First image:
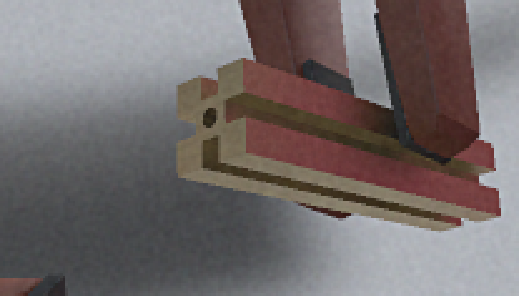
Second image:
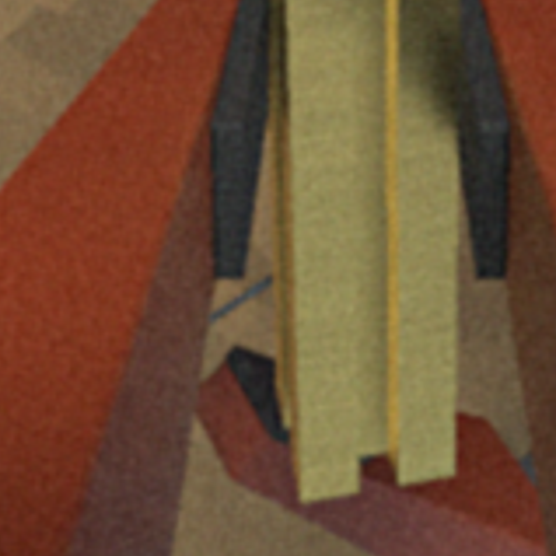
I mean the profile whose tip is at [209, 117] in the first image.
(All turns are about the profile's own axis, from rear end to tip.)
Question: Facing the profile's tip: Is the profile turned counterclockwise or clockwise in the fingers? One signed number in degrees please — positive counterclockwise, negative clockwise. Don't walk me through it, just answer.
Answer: -12.0
